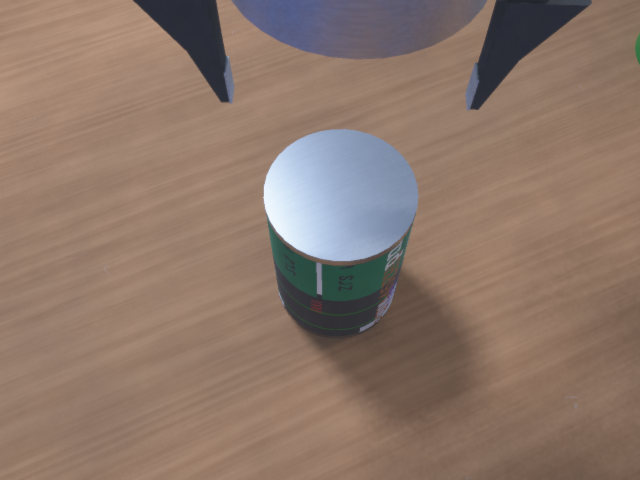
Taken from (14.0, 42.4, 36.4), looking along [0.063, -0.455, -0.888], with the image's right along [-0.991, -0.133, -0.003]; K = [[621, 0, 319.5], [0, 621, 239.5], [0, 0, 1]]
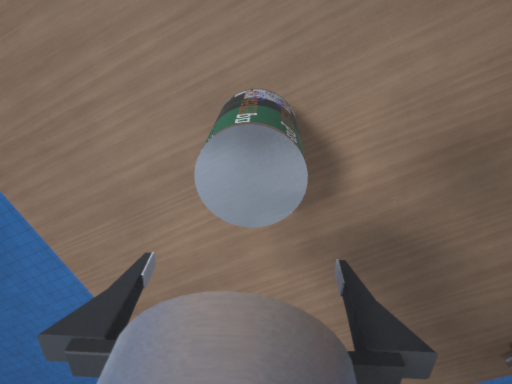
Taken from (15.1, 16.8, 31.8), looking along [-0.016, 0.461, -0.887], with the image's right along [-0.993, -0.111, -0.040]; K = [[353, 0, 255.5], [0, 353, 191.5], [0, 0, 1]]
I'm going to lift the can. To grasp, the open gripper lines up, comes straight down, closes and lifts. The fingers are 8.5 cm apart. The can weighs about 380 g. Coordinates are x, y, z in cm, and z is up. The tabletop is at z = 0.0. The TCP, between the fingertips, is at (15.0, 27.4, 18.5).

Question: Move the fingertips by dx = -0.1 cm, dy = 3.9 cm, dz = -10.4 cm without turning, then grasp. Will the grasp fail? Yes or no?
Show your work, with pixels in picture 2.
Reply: Open fingertips: (196, 215) and (304, 218)
Their height above the table: 8.1 cm
Way in: clear.
Between the pads: nothing. They close 0.5 cm to the side of it.
Answer: Yes
